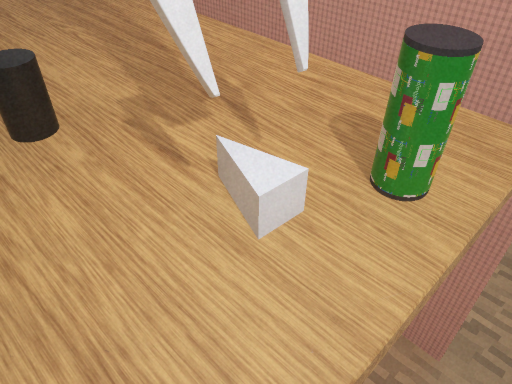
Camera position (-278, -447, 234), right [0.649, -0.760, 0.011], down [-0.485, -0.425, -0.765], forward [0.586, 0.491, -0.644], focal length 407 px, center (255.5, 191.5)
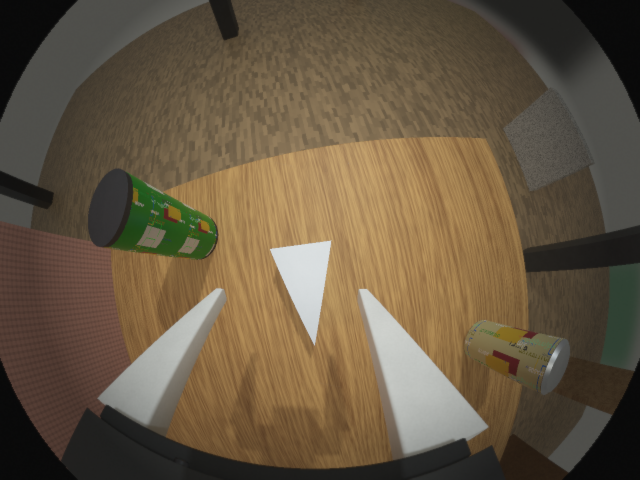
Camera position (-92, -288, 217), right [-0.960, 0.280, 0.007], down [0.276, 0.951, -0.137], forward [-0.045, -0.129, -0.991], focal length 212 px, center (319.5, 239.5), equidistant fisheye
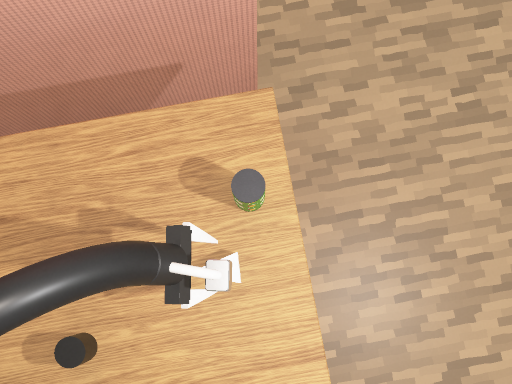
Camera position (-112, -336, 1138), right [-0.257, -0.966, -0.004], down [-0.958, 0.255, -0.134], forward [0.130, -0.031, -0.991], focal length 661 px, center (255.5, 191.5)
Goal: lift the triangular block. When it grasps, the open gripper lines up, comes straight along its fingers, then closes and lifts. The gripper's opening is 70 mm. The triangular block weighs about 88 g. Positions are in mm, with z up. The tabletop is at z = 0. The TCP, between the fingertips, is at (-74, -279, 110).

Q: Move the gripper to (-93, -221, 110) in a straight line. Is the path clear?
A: Yes
